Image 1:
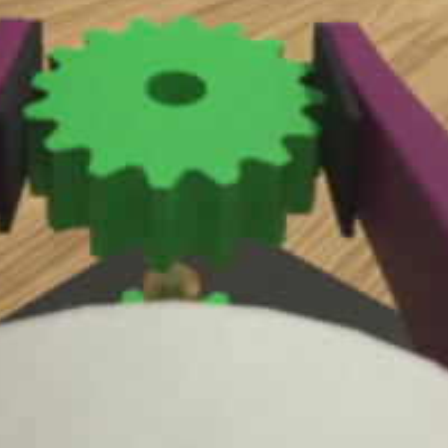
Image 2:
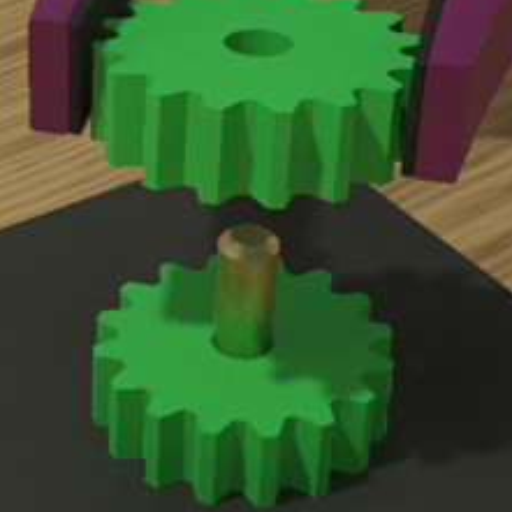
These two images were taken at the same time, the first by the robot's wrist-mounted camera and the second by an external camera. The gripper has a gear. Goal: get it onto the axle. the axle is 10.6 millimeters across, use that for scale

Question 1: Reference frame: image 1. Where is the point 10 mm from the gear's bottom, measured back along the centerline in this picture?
(175, 117)

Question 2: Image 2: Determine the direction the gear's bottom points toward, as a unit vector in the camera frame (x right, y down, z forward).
[0.02, 0.86, 0.52]

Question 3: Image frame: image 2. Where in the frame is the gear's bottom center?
(251, 133)

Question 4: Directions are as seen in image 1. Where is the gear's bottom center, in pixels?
(174, 163)

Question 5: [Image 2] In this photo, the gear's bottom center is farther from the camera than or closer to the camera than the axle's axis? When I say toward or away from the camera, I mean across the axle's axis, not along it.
Closer

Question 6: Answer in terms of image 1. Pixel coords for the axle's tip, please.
(171, 274)

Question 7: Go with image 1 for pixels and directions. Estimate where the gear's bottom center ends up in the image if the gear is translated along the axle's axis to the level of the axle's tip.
(173, 266)

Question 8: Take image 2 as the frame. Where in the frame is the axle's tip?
(249, 234)

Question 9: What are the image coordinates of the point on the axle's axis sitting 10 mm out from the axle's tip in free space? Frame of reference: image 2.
(252, 186)

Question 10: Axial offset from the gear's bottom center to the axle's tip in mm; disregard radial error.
22 mm

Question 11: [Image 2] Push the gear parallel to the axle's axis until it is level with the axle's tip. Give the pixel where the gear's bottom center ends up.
(245, 241)

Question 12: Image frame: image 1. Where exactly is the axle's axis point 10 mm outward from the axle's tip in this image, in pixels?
(172, 227)

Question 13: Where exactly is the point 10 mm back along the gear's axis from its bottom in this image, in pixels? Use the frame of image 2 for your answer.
(255, 78)

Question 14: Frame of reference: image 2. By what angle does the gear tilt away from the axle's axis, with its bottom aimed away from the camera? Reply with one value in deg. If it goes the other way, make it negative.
-7

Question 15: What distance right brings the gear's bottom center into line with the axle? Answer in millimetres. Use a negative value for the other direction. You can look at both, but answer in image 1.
0
